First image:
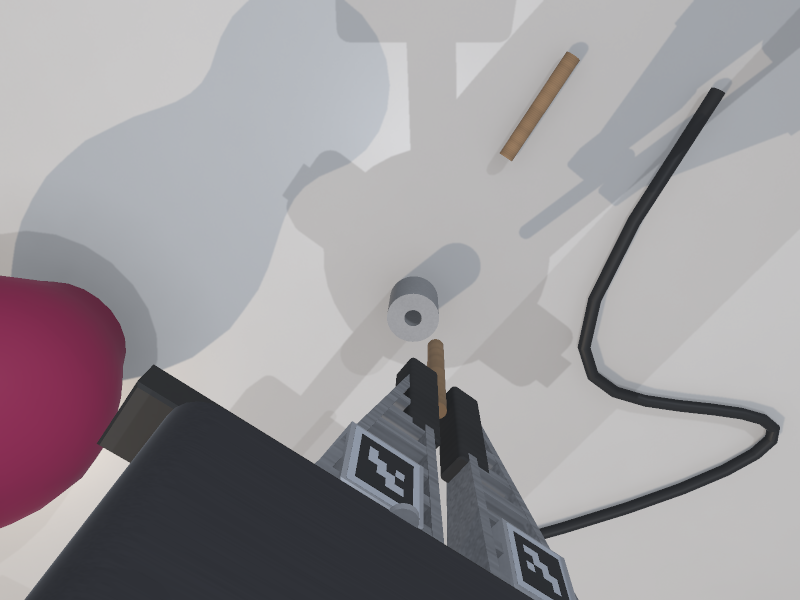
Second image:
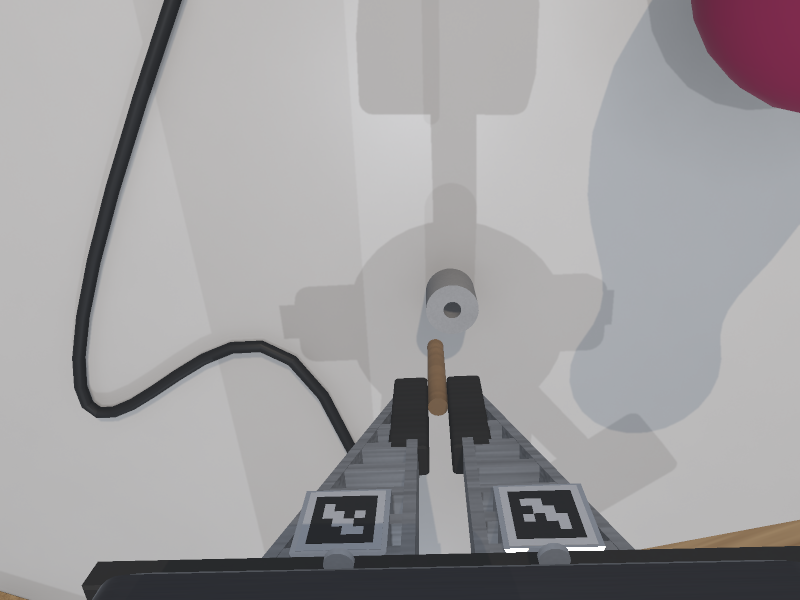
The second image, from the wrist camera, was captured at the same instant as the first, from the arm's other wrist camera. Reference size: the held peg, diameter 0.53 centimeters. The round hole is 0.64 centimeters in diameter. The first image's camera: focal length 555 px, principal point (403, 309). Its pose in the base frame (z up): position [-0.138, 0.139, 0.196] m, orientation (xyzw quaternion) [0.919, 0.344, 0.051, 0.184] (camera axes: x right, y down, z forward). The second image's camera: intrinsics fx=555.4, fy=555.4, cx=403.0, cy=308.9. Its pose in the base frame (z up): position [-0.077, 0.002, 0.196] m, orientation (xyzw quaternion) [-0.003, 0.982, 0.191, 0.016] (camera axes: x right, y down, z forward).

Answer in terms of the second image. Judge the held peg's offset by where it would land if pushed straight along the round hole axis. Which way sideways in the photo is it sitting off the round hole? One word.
left

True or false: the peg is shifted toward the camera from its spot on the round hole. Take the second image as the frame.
False

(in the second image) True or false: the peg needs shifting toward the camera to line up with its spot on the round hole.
True
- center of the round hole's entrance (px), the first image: (413, 318)
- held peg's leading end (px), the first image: (435, 346)
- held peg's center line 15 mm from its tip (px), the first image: (435, 368)
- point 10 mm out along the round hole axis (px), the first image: (412, 329)
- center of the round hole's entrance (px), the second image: (452, 310)
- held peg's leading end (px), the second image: (435, 346)
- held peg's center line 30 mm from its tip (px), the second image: (437, 391)
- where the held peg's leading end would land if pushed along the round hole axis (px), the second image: (434, 320)
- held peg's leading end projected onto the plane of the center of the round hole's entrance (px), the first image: (434, 320)

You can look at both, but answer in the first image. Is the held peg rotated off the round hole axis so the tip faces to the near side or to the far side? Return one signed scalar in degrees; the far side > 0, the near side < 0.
-1
